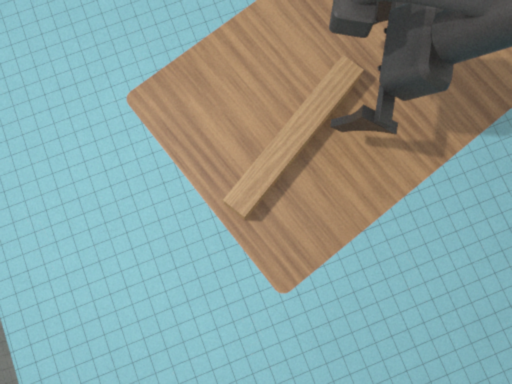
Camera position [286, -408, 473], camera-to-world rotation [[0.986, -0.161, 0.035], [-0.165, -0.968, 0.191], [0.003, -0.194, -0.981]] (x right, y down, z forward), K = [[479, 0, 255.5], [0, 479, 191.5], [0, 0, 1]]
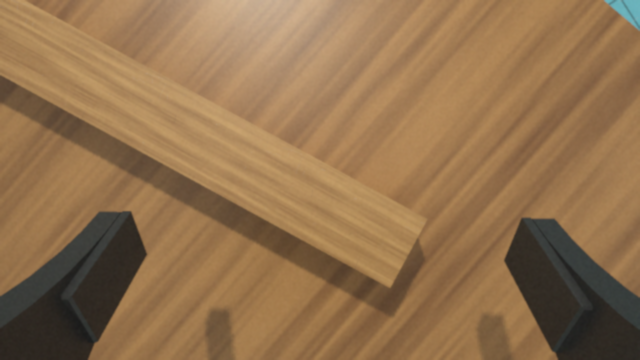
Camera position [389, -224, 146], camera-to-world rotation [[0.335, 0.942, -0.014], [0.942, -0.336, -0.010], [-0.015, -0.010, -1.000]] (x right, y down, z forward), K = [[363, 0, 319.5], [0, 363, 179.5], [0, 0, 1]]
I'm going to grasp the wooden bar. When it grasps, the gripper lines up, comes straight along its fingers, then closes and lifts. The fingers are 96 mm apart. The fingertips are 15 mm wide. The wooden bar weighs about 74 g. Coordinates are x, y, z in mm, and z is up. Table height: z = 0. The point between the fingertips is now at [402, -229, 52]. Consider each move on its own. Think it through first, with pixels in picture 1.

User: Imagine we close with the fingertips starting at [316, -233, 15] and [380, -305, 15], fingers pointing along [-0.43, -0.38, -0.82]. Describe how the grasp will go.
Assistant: Open fingertips: [255, 106] and [331, 165]
Their height above the table: 15 mm
Way in: clear.
The fingers overlap it by 17 mm from their tips.
Width at the pads: 25 mm
Once gripped, the pads press on it head-on.
Weight: about 74 g
Center of mass: [294, 136]
The pads can hold that.
Answer: It's held firmly, and lifts cleanly.

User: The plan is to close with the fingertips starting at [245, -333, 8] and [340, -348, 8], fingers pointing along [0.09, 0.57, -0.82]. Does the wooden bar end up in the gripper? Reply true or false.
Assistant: Open fingertips: [200, 216] and [299, 215]
Their height above the table: 8 mm
Way in: clear.
The fingers overlap it by 15 mm from their tips.
They meet a corner or a slope.
That's too steep for friction to hold.
Answer: false

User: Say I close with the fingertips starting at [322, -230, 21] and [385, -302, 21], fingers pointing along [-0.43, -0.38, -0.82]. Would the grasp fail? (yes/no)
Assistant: Open fingertips: [260, 101] and [337, 160]
Their height above the table: 21 mm
Way in: clear.
The fingers overlap it by 10 mm from their tips.
Width at the pads: 25 mm
Once gripped, the pads press on it head-on.
Weight: about 74 g
Center of mass: [294, 136]
The pads can hold that.
Answer: no

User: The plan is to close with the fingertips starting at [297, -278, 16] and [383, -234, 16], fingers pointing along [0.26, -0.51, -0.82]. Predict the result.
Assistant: Open fingertips: [244, 152] and [320, 97]
Their height above the table: 16 mm
Way in: a finger hits the wooden bar at [320, 82].
Answer: A finger hits the wooden bar on the way in.
